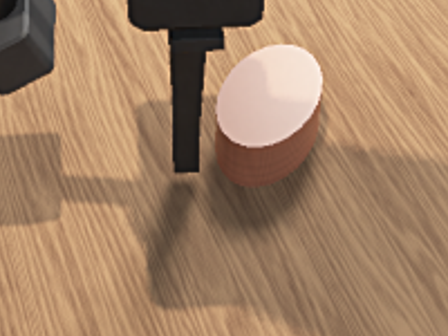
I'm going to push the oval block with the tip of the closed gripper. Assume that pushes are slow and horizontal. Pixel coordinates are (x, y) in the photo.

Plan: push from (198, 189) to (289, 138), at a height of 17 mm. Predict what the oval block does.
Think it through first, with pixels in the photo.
In the photo, it goes mostly right.
The center of mass is at (269, 112). Projected to the push's height, it's at (269, 105).
The push's line passes below the center of mass.
Pushing right, below the center of mass, turns it counterclockwise.
Answer: It slides, and turns counterclockwise by about 25° (seen from above).
